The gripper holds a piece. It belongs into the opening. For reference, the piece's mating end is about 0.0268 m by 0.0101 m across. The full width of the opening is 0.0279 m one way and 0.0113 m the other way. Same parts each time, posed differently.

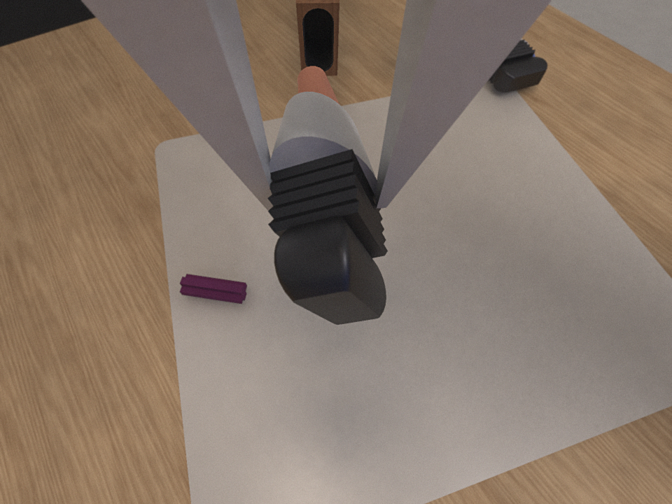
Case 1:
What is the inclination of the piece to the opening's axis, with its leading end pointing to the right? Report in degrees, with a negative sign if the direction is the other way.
-3
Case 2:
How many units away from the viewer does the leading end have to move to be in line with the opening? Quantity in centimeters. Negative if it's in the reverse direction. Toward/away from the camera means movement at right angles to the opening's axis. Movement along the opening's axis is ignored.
0.29
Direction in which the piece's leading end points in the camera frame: [-0.09, -0.92, 0.39]

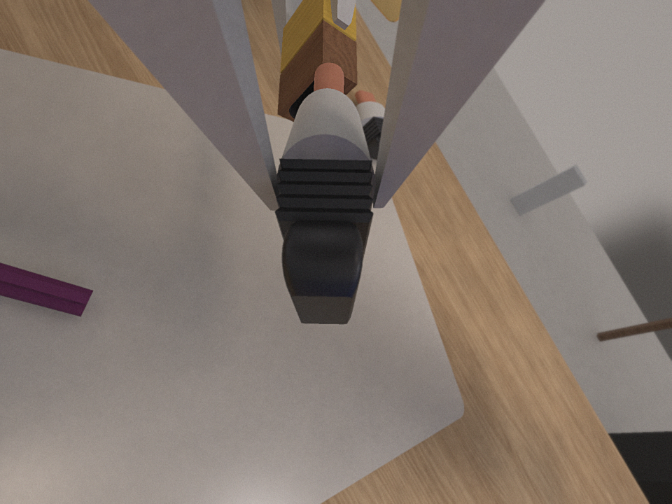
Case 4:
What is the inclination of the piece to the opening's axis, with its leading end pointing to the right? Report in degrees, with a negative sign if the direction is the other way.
1
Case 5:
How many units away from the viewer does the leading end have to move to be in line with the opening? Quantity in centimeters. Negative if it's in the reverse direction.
0.97
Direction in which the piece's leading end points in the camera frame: [0.02, -0.93, 0.37]

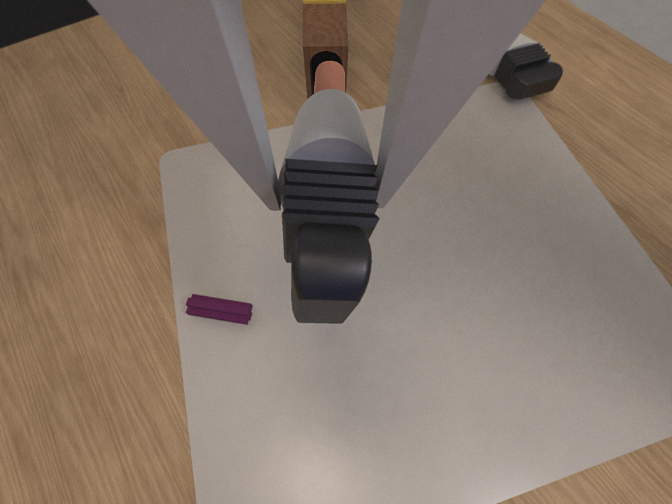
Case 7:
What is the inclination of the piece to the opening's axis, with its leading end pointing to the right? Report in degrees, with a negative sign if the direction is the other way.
2
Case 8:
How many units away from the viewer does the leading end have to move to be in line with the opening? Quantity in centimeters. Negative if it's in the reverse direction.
0.76
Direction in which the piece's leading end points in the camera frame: [0.01, -0.94, 0.34]

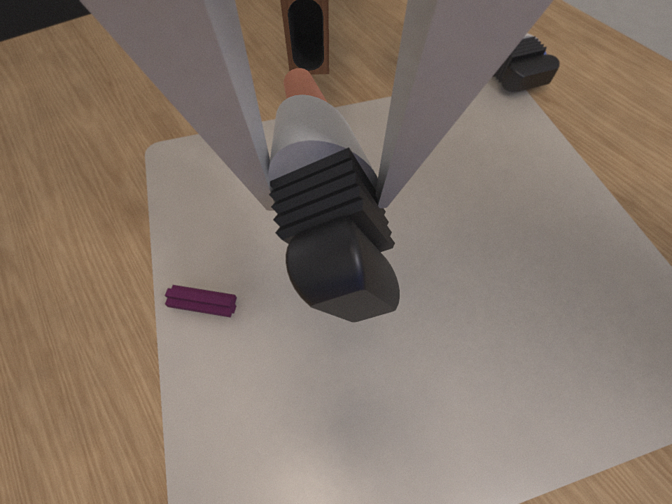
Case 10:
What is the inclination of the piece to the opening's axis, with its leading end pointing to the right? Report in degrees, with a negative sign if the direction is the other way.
-10
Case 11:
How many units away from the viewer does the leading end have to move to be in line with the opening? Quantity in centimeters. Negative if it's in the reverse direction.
-0.85
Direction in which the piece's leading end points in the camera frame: [-0.20, -0.90, 0.37]

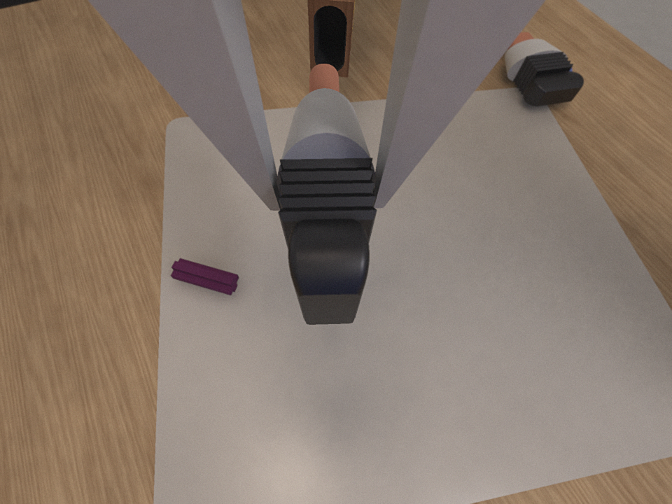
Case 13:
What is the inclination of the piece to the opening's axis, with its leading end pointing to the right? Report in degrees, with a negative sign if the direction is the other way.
-6
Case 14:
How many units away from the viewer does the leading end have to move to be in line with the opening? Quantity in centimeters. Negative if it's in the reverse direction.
-0.25
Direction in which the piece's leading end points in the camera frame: [-0.03, -0.92, 0.38]

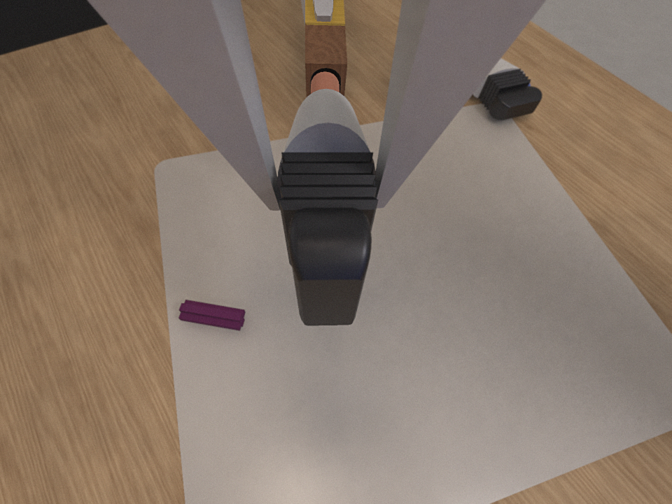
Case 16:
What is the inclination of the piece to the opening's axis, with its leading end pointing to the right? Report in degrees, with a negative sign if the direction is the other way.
0
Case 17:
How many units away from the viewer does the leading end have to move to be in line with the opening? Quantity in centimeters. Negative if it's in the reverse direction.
1.06
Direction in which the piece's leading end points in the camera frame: [-0.03, -0.88, 0.47]

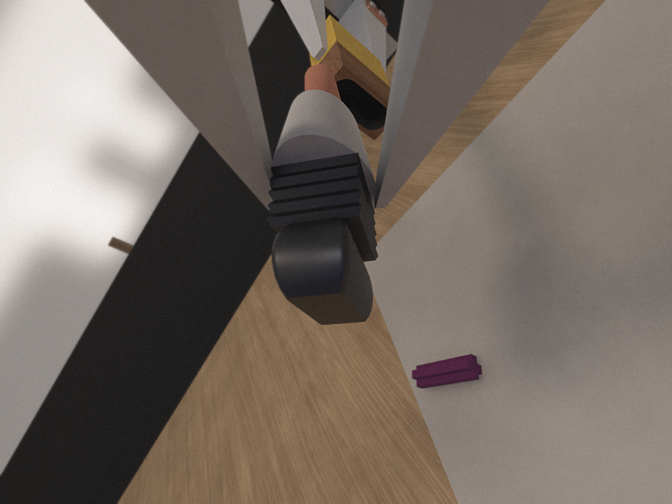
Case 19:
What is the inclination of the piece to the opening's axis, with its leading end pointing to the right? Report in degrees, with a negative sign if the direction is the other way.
8
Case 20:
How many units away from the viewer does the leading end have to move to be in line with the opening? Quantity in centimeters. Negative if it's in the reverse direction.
1.31
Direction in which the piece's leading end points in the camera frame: [-0.03, -0.92, 0.38]

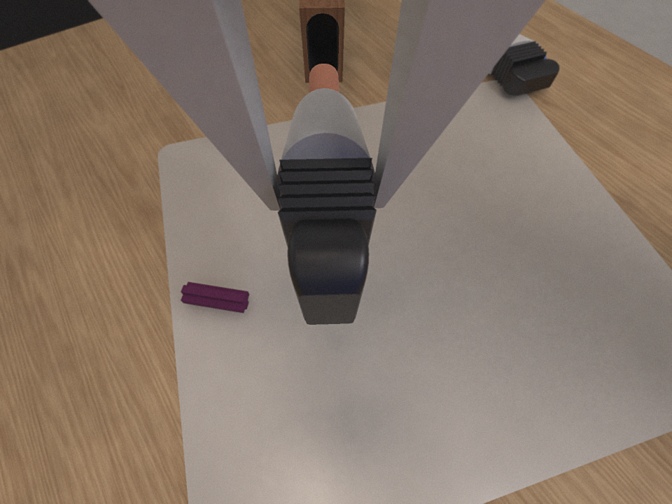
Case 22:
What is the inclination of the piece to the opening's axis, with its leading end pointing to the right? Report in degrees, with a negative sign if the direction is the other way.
0
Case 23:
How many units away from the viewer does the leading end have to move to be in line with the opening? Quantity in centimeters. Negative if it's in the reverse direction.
0.00
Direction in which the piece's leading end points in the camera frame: [-0.03, -0.92, 0.38]
